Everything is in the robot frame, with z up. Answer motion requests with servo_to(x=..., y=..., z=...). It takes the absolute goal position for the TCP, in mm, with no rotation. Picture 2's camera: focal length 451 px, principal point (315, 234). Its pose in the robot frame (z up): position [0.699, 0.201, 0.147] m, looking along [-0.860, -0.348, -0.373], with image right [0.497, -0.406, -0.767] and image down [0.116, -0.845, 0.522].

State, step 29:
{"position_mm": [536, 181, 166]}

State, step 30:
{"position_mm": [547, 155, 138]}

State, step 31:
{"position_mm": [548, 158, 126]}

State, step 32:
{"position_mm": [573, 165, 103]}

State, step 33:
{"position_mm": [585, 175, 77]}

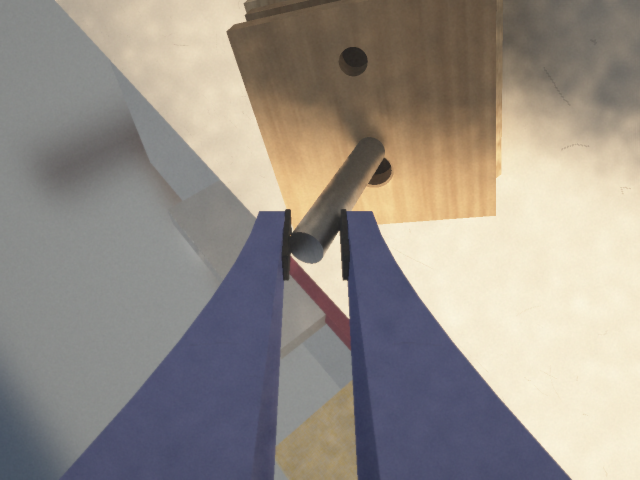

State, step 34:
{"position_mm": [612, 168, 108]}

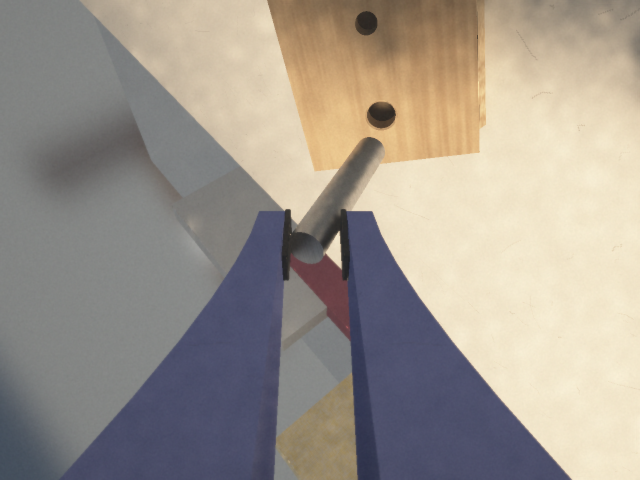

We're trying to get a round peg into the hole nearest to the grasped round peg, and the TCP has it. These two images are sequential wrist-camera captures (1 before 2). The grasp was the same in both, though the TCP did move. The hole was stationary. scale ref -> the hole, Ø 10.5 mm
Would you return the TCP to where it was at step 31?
servo_to(x=548, y=158, z=126)
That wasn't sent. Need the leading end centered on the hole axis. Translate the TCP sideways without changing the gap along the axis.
servo_to(x=608, y=159, z=109)
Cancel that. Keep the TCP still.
servo_to(x=612, y=168, z=108)
